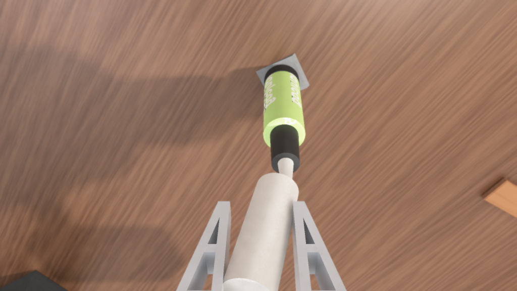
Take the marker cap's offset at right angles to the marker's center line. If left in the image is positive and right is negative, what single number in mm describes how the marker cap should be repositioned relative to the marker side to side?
-2.7 mm
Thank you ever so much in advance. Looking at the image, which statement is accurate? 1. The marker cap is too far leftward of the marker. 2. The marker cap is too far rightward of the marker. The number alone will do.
1
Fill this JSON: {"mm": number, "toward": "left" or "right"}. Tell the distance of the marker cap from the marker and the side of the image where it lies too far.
{"mm": 2.7, "toward": "left"}
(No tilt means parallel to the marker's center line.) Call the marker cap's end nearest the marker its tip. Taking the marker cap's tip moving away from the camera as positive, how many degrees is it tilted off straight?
3°
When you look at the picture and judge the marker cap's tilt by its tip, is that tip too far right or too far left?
The tip is too far right.
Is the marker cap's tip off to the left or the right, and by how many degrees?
The right, 11°
